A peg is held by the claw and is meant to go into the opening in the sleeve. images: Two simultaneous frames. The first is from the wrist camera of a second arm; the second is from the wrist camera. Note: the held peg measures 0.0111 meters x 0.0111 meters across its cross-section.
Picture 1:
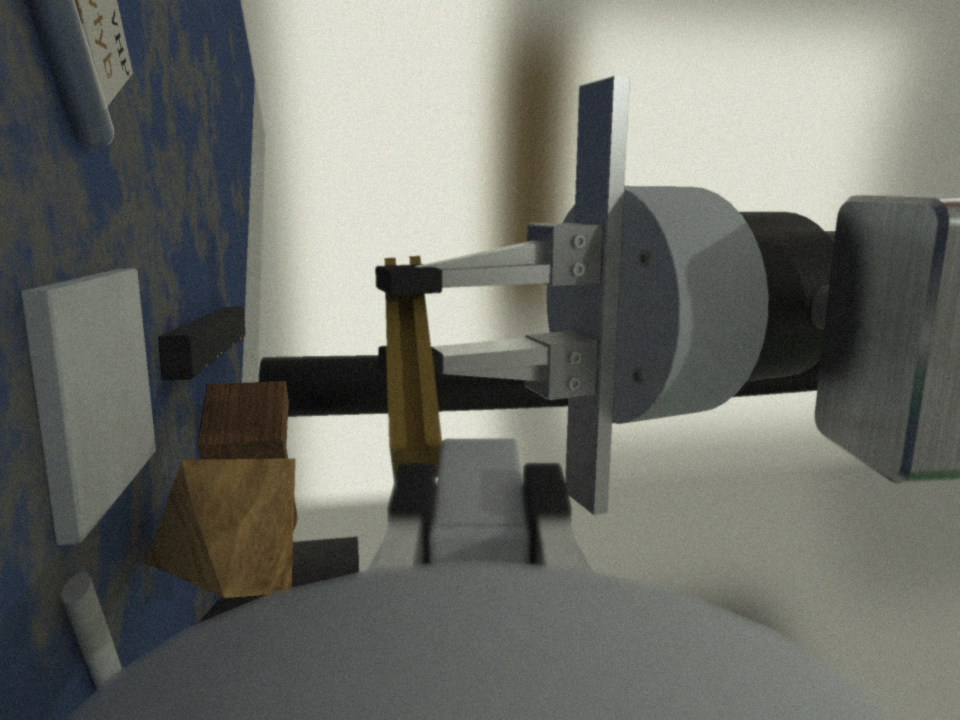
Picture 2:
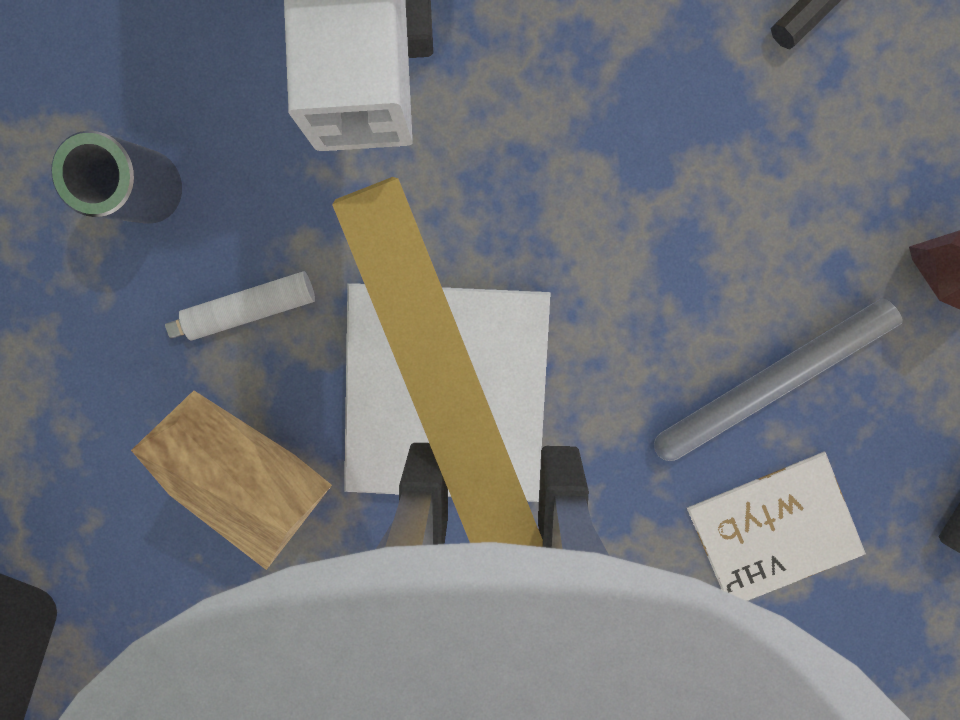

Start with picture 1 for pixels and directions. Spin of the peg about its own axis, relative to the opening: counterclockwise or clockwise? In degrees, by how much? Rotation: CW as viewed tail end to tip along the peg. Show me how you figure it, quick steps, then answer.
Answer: Across its tip, its midline runs from [394, 466] to [440, 461]
Matched to the opening, that would run from [394, 465] to [440, 462]
So it's rolled about 2° clockwise
Answer: clockwise, 2 degrees
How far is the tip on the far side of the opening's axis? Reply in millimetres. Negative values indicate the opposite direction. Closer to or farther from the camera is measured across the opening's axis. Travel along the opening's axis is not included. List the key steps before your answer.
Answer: Picture 1: tip at [417, 463], opening at [479, 472]
Picture 2: tip at [368, 193], opening at [354, 129]
Let g be the gap along the axis, d the offset away from picture 1's camera, and s the offset to the right in picture 1
s ≈ -13.0 mm
In picture 1 it looks 1.8 mm out along the axis: 0.46 g - 0.88 d - 0.09 s = 1.8
In picture 2 it looks 10.0 mm out along the axis: 0.92 g + 0.11 d - 0.37 s = 10.0
Solving: g = 5.4 mm, d = 2.1 mm
Answer: 2.1
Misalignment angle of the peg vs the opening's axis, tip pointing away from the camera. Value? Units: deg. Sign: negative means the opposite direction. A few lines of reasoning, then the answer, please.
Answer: Tip at [417, 463]
50 mm back along its center line: [408, 332]
If it were straight, that would be at [433, 382]
The difference has a component of 51.3 px closer to the camera
At about 3.42 px/mm, that's 51.3 / 3.42 = 15.0 mm
Its tail end leans asin(15.0 / 50) = 17° that way, so its tip points farther from the camera
Answer: 17
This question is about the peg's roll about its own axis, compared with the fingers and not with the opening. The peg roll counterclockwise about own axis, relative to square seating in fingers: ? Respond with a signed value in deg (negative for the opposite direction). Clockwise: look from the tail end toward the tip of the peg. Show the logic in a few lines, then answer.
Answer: Across its tip, its midline runs from [394, 466] to [440, 461]
Square in the fingers, that would run from [394, 464] to [440, 462]
So it's rolled about 4° clockwise
Answer: -4
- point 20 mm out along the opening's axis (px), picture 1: [479, 431]
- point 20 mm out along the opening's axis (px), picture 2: [361, 265]
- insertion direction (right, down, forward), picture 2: [-0.06, -1.00, 0.06]
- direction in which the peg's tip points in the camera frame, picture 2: [-0.37, -0.93, -0.07]
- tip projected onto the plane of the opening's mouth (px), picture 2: [366, 161]
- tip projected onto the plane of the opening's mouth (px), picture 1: [415, 476]
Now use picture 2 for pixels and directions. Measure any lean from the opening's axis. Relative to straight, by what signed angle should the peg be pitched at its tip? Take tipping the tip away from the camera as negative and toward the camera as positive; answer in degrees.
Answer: -4°
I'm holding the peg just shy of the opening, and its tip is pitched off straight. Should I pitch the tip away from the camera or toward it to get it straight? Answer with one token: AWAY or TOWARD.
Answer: AWAY
